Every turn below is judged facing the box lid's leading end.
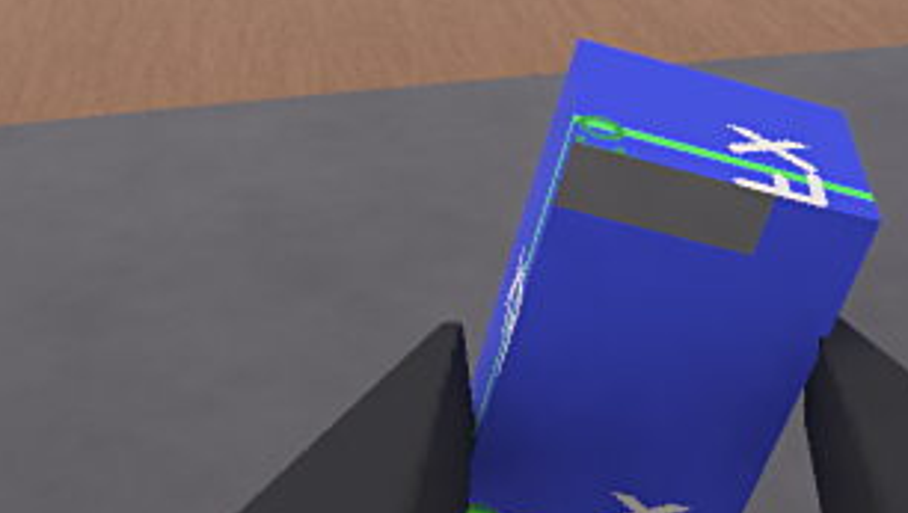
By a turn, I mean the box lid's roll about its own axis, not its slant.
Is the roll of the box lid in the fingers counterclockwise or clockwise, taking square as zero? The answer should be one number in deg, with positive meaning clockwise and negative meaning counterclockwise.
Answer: -19.0
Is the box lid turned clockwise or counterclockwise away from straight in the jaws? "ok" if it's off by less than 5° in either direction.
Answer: Counterclockwise
